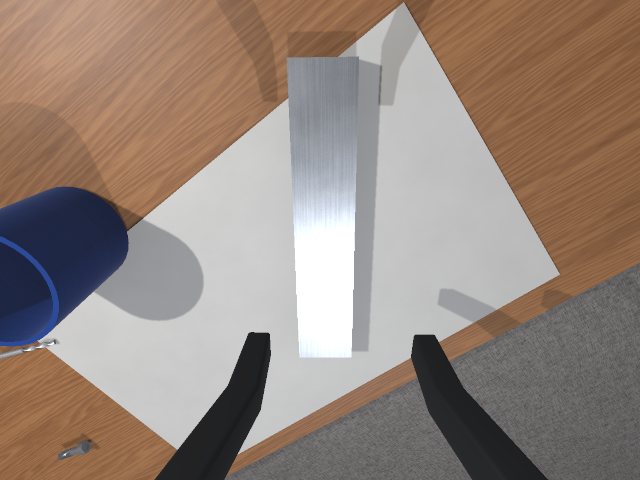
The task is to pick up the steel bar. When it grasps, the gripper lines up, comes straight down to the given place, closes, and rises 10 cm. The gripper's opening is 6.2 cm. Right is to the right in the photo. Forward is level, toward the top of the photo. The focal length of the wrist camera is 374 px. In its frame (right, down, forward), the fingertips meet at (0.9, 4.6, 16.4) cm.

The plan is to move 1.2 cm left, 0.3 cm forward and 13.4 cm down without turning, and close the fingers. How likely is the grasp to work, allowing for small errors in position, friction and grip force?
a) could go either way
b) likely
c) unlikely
a
